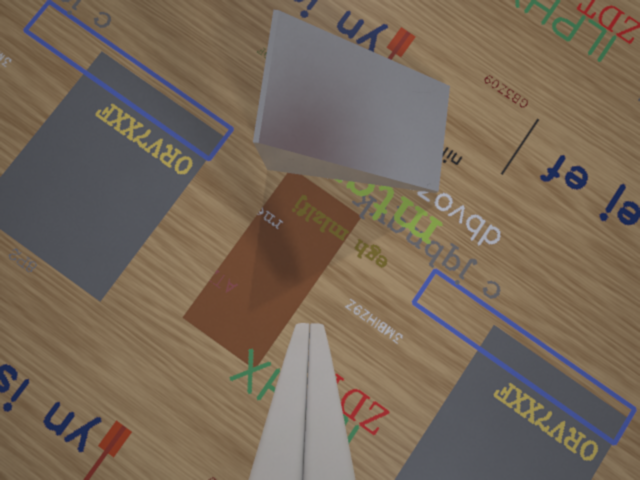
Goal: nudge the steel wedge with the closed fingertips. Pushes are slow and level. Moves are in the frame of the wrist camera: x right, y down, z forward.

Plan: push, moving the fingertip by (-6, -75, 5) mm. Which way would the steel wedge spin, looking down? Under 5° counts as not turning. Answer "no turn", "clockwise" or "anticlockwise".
clockwise

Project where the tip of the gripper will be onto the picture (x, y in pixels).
(295, 149)
